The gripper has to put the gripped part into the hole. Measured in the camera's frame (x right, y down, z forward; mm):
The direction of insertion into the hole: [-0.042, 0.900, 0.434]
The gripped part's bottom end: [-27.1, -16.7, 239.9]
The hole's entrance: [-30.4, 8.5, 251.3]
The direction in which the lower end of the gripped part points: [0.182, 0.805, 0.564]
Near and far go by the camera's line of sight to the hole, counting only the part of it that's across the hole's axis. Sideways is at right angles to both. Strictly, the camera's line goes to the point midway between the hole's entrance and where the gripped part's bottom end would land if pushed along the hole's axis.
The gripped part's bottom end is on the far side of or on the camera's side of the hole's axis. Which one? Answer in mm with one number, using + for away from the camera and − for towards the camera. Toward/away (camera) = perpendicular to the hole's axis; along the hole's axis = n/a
+0.4
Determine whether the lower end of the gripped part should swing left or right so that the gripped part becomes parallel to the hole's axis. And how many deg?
Left, 14°
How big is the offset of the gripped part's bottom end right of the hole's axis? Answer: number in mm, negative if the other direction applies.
+2.2
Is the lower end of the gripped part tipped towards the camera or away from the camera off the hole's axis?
Away
